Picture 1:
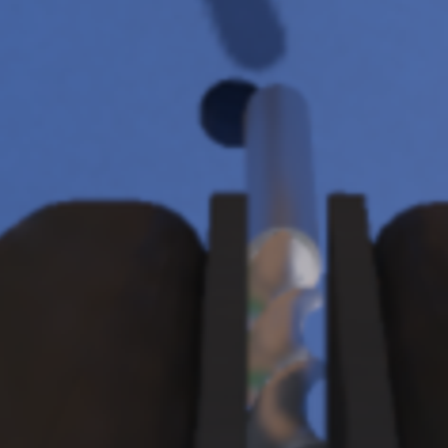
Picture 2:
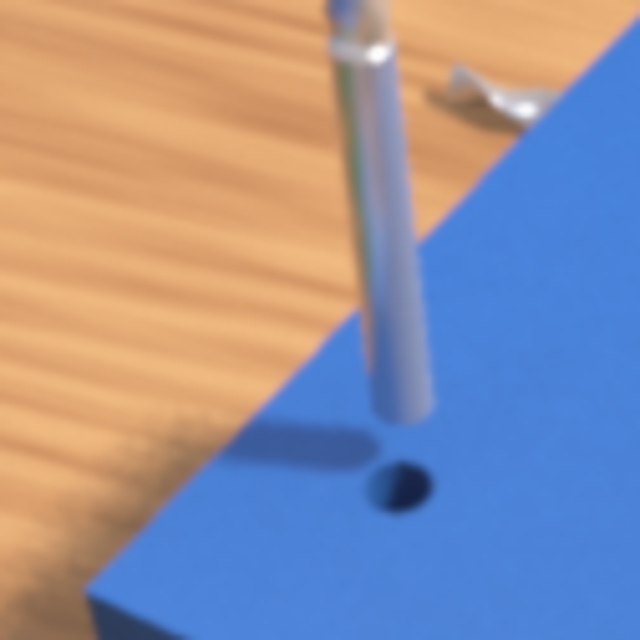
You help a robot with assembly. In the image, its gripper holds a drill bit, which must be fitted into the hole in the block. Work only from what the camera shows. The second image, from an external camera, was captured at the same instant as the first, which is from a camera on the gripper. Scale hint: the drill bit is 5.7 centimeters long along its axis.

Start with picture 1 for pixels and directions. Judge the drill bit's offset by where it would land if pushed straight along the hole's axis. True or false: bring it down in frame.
True
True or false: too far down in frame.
False
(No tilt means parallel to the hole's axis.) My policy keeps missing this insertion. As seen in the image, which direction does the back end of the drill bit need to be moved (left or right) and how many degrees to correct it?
Left, 2 degrees
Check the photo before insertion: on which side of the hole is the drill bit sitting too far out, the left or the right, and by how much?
The right, 2.4 mm
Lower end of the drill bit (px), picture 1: (277, 113)
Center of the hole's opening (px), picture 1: (234, 113)
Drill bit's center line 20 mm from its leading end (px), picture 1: (281, 229)
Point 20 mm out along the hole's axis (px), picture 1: (216, 224)
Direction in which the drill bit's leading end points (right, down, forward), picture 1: [-0.02, -0.14, 0.99]
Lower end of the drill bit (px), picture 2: (402, 408)
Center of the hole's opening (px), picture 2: (398, 487)
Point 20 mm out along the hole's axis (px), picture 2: (357, 215)
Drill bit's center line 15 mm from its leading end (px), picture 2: (378, 197)
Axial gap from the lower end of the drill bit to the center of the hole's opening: 3.5 mm
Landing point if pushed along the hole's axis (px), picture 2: (409, 453)
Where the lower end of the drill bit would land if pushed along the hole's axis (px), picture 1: (279, 96)
